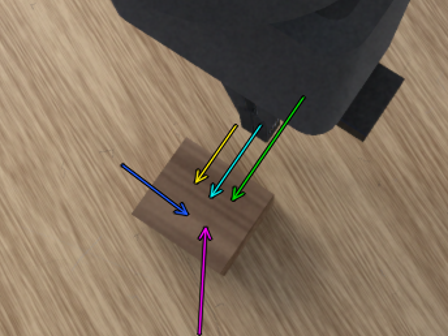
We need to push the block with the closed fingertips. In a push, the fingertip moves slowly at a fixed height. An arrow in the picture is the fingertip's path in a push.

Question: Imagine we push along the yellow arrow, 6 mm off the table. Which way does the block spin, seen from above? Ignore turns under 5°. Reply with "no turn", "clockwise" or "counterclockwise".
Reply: counterclockwise
